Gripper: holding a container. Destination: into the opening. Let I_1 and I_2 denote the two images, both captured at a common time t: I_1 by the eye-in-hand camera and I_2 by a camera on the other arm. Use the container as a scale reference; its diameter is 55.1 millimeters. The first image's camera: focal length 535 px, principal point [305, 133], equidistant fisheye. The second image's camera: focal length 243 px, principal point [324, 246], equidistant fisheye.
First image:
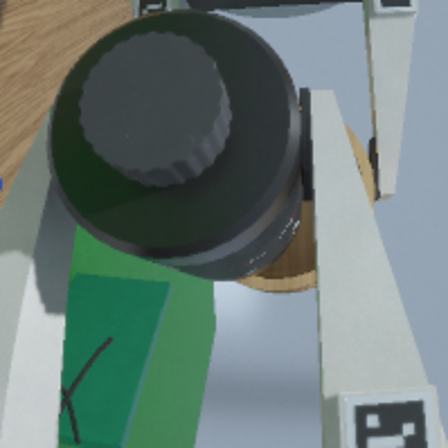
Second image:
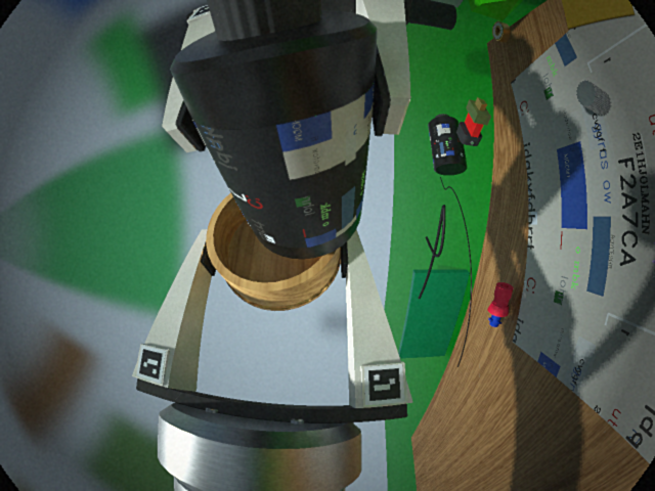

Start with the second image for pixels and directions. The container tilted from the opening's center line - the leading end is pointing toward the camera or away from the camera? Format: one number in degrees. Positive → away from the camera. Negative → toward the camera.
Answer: +1.5
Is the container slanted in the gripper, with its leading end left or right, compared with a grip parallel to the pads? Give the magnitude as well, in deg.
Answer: 0.0°
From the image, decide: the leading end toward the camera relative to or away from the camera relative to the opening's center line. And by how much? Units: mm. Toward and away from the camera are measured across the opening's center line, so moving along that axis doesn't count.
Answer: Away, 0.6 mm
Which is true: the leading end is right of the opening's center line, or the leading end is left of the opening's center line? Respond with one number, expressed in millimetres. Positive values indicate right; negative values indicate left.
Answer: +18.3
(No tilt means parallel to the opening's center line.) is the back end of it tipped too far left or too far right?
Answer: left
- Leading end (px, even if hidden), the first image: [224, 204]
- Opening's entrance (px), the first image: [274, 190]
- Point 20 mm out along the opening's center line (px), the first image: [268, 179]
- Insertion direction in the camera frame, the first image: [0.05, 0.28, 0.96]
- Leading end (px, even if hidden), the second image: [305, 210]
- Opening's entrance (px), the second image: [271, 223]
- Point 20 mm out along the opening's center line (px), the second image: [263, 197]
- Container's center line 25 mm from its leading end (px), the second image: [298, 175]
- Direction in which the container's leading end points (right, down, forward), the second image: [0.06, 0.46, 0.89]
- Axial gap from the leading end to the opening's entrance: 4.1 mm
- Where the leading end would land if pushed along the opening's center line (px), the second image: [306, 215]
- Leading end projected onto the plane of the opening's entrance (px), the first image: [226, 206]
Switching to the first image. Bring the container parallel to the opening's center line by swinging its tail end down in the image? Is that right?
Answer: Yes
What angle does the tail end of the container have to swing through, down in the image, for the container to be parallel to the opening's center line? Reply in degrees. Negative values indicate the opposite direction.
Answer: +2.5
